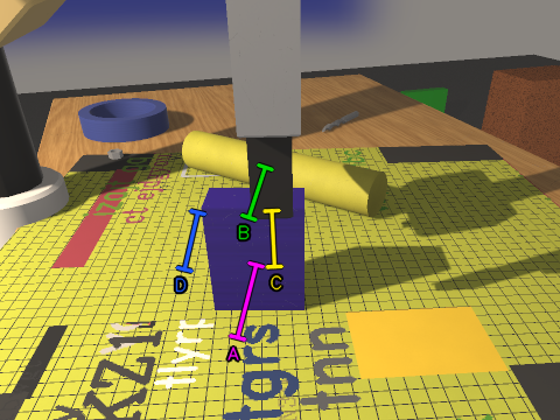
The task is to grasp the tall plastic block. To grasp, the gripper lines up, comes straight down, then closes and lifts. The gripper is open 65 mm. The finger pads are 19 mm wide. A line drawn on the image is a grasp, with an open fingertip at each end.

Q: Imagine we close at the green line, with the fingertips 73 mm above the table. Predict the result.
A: The fingers miss it, and close on air.
